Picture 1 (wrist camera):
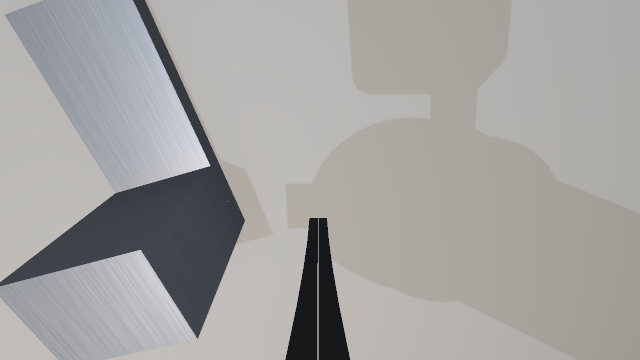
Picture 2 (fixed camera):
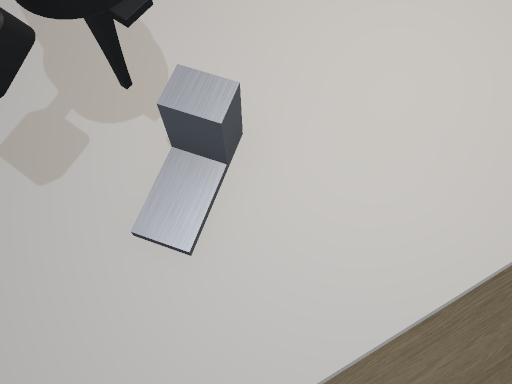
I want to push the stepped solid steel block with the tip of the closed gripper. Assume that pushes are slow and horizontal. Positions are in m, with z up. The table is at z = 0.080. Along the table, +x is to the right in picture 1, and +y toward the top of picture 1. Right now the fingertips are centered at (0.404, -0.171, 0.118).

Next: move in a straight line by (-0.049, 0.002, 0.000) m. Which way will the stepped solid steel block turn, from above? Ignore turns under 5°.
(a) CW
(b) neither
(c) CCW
b

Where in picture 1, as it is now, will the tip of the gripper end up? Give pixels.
(177, 219)
